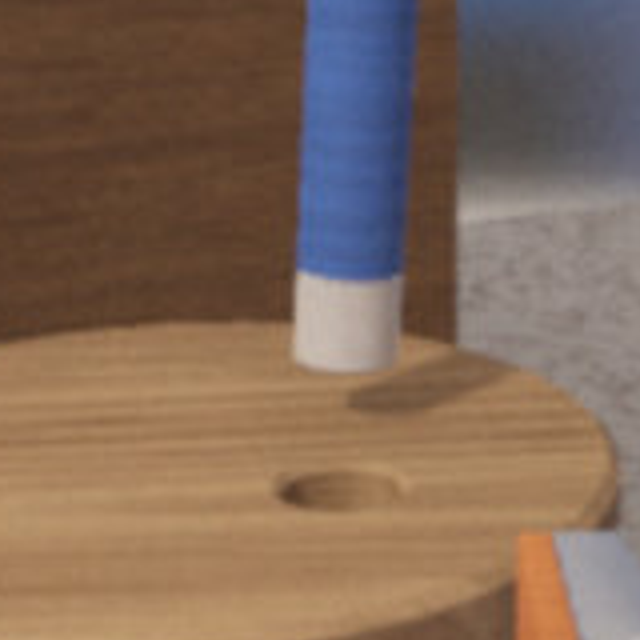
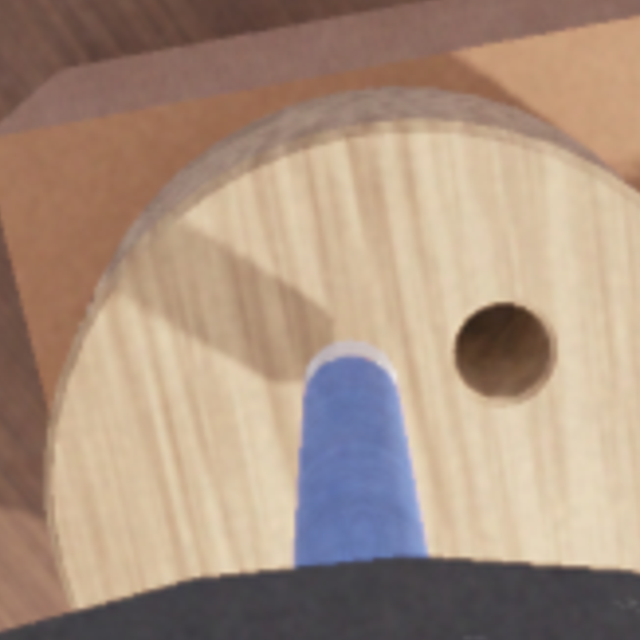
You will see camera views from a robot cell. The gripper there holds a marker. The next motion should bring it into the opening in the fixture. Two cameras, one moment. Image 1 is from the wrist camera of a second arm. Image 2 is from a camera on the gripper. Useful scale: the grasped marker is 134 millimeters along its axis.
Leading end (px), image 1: (345, 363)
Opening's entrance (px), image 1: (341, 484)
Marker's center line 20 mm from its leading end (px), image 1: (352, 220)
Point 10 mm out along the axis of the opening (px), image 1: (340, 407)
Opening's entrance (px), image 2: (502, 352)
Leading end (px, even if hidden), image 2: (350, 386)
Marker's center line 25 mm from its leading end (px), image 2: (352, 423)
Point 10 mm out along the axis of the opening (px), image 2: (509, 369)
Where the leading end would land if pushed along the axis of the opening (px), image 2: (348, 372)
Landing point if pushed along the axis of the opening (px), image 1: (346, 419)
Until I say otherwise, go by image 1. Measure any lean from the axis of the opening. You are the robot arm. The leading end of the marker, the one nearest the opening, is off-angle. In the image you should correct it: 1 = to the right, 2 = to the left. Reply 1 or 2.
1
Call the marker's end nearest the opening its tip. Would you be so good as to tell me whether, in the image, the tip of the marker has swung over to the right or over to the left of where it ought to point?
It has swung 4° over to the left.
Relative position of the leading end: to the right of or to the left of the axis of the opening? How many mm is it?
Right, 0.8 mm
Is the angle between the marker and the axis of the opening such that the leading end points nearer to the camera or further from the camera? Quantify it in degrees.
Nearer, 1°
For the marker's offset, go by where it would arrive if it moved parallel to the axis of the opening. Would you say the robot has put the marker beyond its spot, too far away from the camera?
Yes
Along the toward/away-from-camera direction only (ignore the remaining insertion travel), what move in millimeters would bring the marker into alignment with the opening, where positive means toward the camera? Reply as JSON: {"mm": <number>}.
{"mm": 24.0}
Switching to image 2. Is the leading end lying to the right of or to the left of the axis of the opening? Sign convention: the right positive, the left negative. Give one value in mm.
-23.8
